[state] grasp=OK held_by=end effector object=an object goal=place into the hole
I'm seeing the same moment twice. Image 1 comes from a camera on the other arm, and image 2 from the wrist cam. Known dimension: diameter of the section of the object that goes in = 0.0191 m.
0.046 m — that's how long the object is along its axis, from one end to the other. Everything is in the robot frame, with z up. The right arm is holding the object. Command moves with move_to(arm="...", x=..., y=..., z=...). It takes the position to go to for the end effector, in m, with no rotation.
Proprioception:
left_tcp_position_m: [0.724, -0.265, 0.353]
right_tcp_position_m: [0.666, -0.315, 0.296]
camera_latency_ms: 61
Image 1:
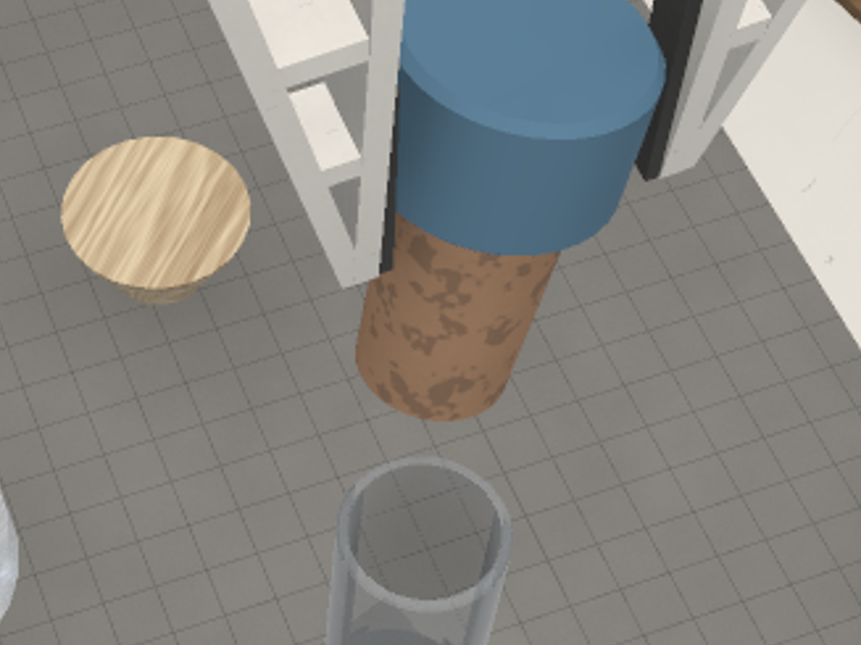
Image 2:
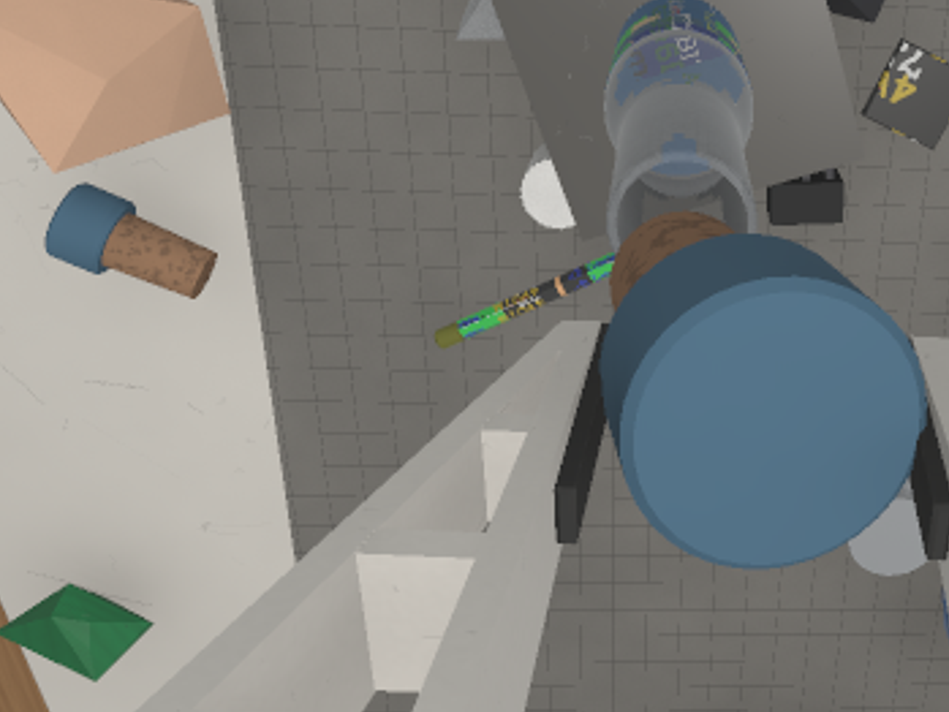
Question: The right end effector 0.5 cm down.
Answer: move_to(arm="right", x=0.666, y=-0.315, z=0.291)
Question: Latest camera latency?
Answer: 61 ms
